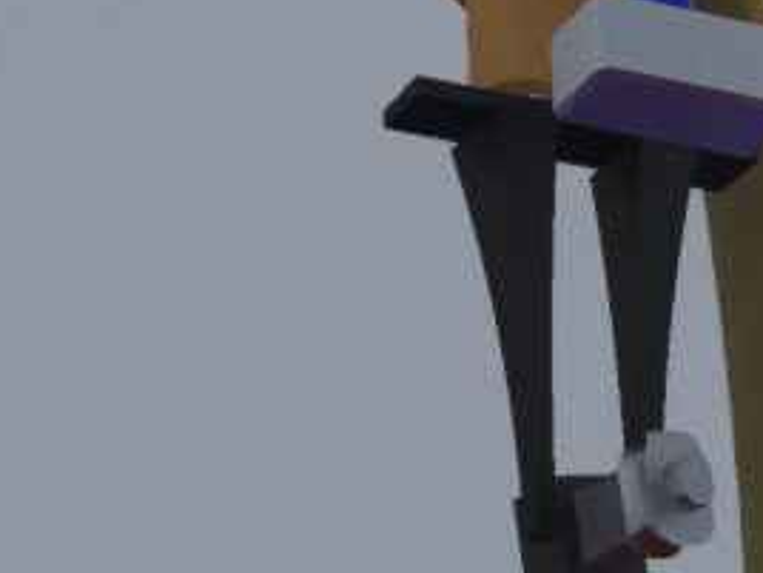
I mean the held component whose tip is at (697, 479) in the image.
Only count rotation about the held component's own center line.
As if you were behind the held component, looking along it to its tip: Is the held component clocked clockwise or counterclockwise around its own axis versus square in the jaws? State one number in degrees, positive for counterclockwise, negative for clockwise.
-8.6
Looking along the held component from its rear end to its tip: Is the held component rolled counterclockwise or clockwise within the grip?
Clockwise
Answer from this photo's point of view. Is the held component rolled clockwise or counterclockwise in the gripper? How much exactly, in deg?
Counterclockwise, 8.6 degrees
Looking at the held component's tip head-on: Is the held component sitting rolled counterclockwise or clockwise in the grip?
Counterclockwise
